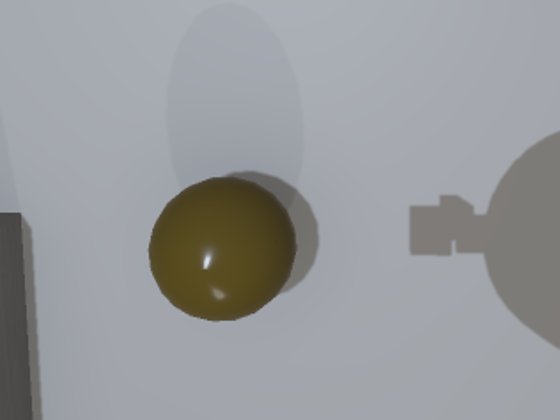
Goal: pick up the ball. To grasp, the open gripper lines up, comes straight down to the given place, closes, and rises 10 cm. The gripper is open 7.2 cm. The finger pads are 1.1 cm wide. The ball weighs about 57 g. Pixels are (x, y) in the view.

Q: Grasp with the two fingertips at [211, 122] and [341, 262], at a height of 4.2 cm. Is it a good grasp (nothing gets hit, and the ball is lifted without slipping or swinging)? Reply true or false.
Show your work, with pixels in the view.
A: Way in: clear.
Between the pads: nothing. They close 0.6 cm to the side of it.
Answer: false
